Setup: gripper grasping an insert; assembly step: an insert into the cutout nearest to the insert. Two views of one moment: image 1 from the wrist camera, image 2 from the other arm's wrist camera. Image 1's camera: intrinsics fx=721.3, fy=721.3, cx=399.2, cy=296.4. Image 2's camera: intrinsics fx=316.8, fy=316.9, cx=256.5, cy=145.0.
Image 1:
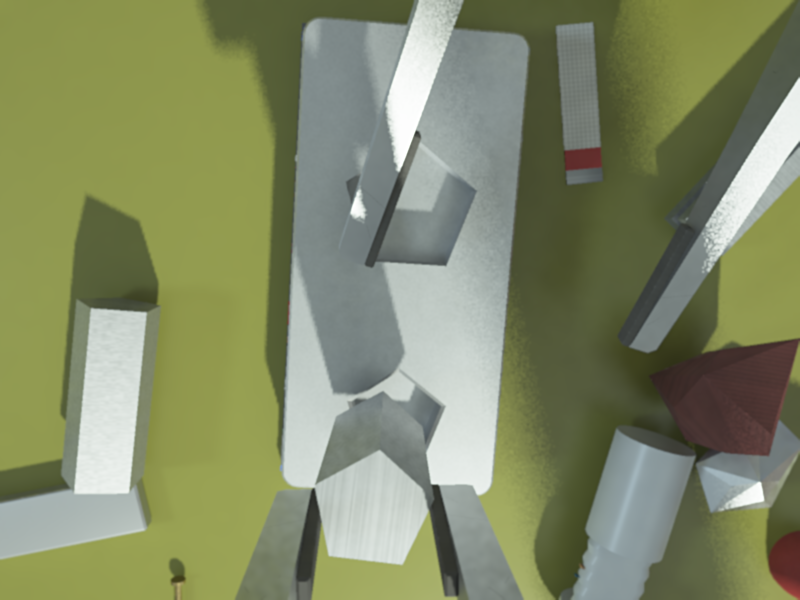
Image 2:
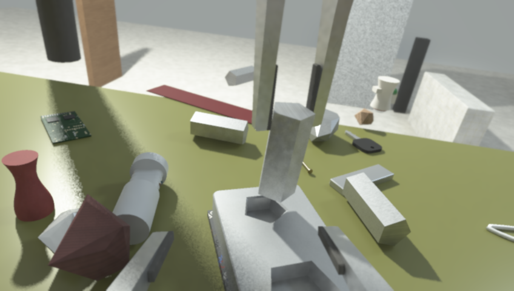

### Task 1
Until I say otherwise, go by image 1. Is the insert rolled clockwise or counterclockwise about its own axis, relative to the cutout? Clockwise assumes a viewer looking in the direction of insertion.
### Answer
clockwise
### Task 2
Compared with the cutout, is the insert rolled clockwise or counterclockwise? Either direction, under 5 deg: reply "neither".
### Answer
neither
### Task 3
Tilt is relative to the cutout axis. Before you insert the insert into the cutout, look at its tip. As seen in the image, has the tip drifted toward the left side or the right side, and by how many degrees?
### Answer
The right side, 2 degrees
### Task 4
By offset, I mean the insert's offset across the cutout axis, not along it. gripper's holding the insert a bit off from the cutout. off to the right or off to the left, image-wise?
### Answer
to the left
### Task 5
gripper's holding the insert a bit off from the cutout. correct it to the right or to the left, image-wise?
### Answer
to the right
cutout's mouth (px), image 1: (395, 418)
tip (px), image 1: (377, 435)
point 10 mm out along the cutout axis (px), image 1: (397, 430)
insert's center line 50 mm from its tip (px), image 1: (372, 508)
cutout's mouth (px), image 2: (264, 207)
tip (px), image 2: (275, 189)
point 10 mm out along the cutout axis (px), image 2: (266, 194)
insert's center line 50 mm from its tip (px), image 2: (292, 111)
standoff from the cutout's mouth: 12 mm
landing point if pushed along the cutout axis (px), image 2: (272, 205)
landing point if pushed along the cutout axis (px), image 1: (376, 421)
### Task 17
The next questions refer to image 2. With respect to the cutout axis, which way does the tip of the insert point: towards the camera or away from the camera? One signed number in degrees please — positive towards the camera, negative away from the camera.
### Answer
-1
